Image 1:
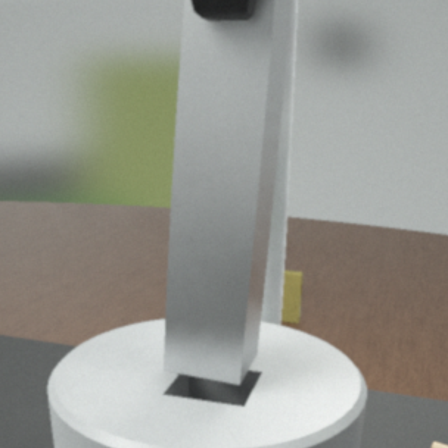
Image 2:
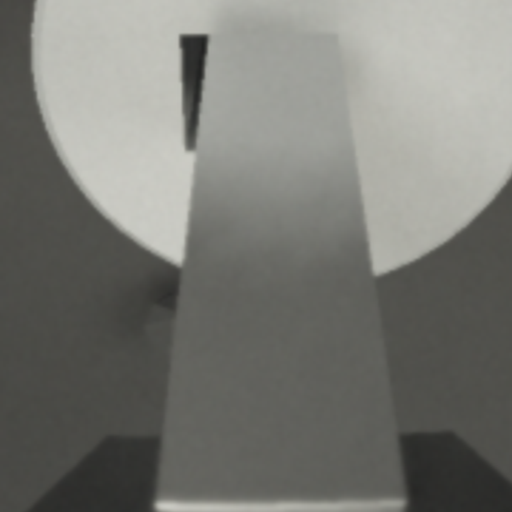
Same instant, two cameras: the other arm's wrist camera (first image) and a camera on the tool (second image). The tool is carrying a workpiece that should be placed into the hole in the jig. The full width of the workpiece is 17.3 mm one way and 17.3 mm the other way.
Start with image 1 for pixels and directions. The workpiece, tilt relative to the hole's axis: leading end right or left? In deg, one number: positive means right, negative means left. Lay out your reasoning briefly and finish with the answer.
Leading end at (212, 363)
50 mm back along its center line: (229, 141)
If it were straight, that would be at (216, 140)
The difference has a component of 13.2 px right
At about 4.91 px/mm, that's 13.2 / 4.91 = 2.7 mm
Its tail end leans asin(2.7 / 50) = 3° that way, so its leading end points left
Final answer: -3
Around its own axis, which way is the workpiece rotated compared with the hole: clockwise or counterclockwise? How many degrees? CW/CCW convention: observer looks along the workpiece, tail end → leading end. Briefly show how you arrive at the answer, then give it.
Across its leading end, its midline runs from (176, 356) to (248, 369)
Matched to the hole, that would run from (176, 356) to (248, 369)
So it's rolled about 0°
Final answer: 0°
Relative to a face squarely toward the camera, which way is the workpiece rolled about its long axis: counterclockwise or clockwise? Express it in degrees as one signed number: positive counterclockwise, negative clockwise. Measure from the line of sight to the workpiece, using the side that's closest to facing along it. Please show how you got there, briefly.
Across its leading end, its midline runs from (176, 356) to (248, 369)
Square to the camera, that would run from (174, 360) to (249, 366)
So it's rolled about 15° clockwise
Final answer: -15
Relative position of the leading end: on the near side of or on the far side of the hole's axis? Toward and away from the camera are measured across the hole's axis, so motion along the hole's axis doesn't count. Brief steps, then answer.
Image 1: leading end at (212, 363), hole at (214, 382)
Image 2: leading end at (274, 89), hole at (245, 94)
Let g be the gap along the axis, d the offset away from image 1's camera, and s the offset to the right in image 1
s ≈ -0.6 mm
In image 1 it looks 4.5 mm out along the axis: 0.9 g + 0.44 d = 4.5
In image 2 it looks 3.9 mm across the axis (right is positive): 0.94 d + 0.34 s = 3.9
Solving: g = 2.9 mm, d = 4.4 mm
Final answer: far side
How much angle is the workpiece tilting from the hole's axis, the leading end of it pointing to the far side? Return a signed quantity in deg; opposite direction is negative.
1
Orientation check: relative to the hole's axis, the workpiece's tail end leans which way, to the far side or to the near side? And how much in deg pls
near side, 1°
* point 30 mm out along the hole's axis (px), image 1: (216, 252)
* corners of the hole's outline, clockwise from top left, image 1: (188, 362), (262, 371), (244, 406), (162, 394)
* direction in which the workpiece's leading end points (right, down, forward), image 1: [-0.07, 0.90, 0.42]
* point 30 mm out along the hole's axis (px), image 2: (240, 191)
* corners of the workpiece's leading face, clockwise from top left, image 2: (209, 32), (337, 31), (336, 143), (213, 145)
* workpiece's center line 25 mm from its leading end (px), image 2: (275, 179)
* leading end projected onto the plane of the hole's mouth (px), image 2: (274, 82)
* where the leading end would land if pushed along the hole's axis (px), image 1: (211, 374)
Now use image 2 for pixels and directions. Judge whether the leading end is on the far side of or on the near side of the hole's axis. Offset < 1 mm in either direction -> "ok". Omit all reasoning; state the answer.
near side
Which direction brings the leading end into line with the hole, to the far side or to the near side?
far side
